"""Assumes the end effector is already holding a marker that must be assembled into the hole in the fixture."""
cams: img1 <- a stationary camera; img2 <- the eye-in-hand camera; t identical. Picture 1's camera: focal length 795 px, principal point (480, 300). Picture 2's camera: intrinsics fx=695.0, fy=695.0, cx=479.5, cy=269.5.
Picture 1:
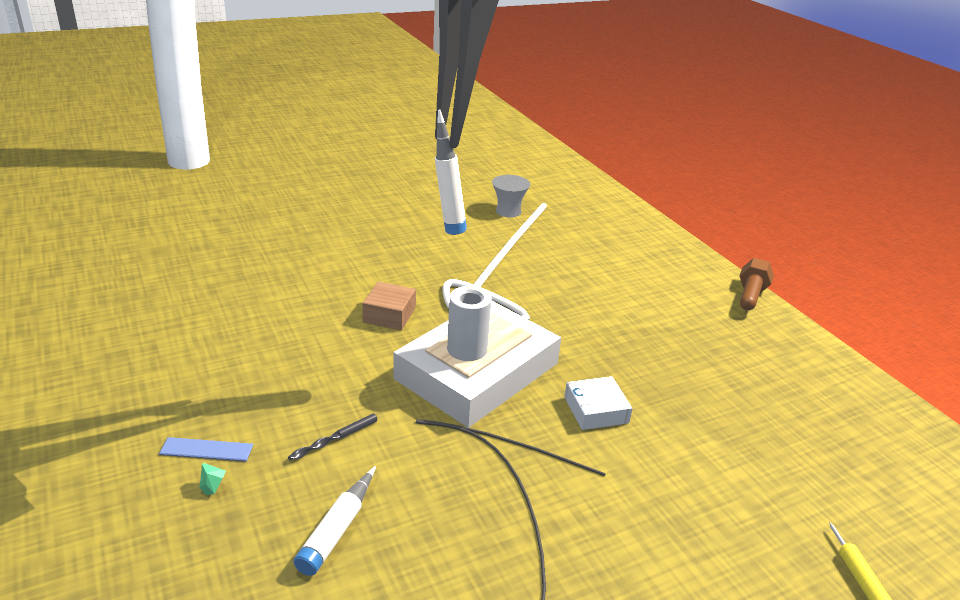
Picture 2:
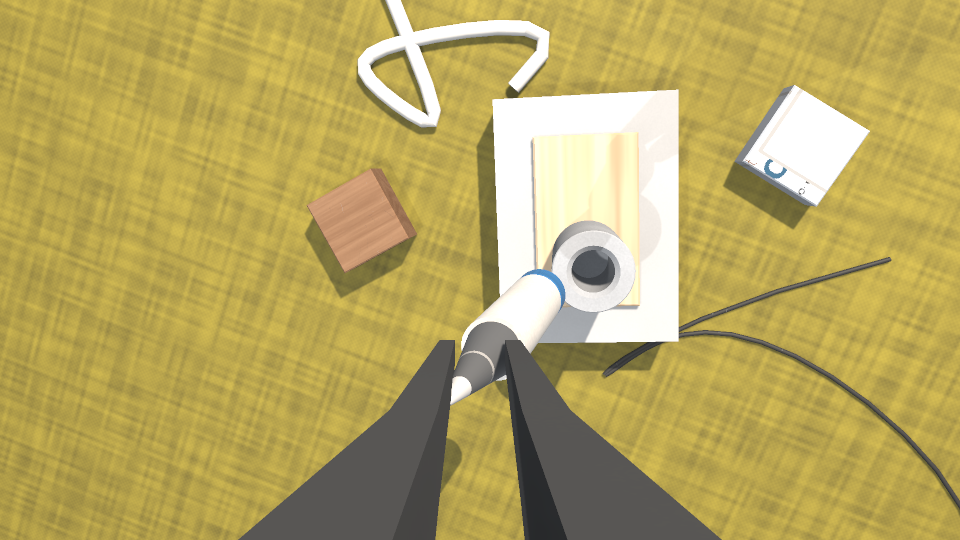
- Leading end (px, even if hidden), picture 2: (540, 293)
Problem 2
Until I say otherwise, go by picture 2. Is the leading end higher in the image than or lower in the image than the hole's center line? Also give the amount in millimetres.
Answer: 0.4 mm higher
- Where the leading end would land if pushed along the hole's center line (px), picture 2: (543, 270)
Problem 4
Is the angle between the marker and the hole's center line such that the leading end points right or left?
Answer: Right
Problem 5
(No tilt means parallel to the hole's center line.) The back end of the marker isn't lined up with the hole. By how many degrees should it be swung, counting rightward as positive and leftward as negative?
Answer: +10°
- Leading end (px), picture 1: (456, 230)
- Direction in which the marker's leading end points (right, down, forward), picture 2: [0.28, -0.20, 0.94]
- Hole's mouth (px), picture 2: (593, 272)
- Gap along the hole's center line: 45.6 mm
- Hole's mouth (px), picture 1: (470, 296)
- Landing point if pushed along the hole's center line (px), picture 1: (453, 286)
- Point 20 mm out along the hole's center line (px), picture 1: (472, 272)
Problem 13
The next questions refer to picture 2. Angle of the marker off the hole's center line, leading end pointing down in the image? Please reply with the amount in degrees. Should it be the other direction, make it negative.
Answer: -4
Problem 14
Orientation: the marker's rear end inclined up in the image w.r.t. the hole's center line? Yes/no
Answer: No
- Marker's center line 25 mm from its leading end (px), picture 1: (451, 197)
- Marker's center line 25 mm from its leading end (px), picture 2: (521, 315)
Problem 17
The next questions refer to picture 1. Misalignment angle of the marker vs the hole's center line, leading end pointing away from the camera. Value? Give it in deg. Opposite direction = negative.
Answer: -4
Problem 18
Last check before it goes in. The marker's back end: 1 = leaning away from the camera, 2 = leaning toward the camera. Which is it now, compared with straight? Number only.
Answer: 1
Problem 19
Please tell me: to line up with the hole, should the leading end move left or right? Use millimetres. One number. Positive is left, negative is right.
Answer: -12.8
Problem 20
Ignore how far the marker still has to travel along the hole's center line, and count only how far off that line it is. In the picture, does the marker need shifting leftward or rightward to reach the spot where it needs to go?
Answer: It needs shifting rightward.
